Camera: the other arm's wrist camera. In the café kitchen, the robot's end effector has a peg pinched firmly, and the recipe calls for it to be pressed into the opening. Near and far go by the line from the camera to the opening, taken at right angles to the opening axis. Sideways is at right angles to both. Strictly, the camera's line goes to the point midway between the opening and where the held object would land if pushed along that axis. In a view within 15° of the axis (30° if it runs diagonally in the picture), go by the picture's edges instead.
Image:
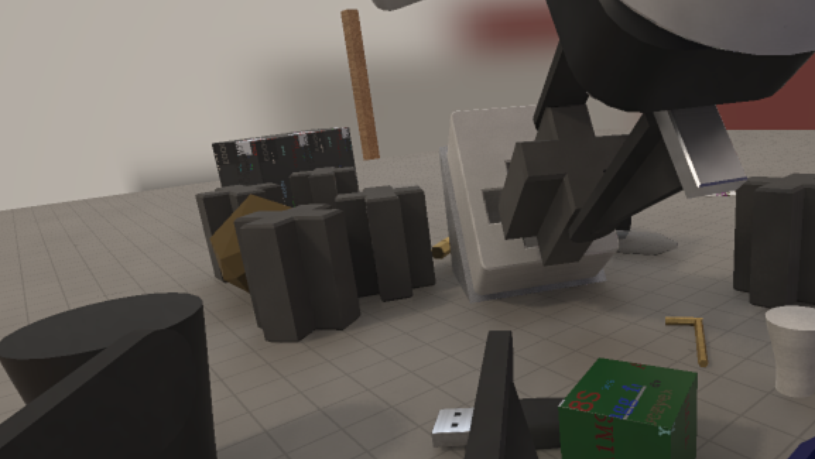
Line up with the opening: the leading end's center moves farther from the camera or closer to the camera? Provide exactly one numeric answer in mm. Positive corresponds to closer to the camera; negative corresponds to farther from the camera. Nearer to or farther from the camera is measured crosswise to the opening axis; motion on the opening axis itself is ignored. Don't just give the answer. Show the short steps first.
Leading end at (549, 219), opening at (533, 201)
Gap along the axis ≈ 11.7 mm
Pushed straight in, it lands at (544, 230)
Its miss has a component of 22.9 px closer to the camera
Scale that way ≈ 2.08 px/mm
Offset = 22.9 / 2.08 = 11.0 mm
Final answer: -11.0
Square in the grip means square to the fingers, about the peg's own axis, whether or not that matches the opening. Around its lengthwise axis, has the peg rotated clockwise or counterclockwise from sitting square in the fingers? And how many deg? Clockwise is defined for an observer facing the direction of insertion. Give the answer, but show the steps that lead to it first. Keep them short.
Across its leading end, its midline runs from (504, 224) to (593, 214)
Square in the fingers, that would run from (504, 227) to (592, 211)
So it's rolled about 4° clockwise
Final answer: 4 degrees clockwise
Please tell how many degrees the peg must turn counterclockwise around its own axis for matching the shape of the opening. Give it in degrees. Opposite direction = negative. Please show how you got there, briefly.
Across its leading end, its midline runs from (504, 224) to (593, 214)
Matched to the opening, that would run from (504, 224) to (593, 213)
So it's rolled about 1° clockwise
Final answer: 1
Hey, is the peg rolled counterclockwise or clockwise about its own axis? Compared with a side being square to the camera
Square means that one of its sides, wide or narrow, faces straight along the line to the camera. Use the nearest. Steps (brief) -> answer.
Across its leading end, its midline runs from (504, 224) to (593, 214)
Square to the camera, that would run from (507, 198) to (591, 239)
So it's rolled about 35° counterclockwise
Final answer: Counterclockwise
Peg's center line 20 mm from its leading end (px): (560, 195)
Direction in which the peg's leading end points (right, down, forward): [-0.20, 0.35, 0.91]
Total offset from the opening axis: 14.3 mm
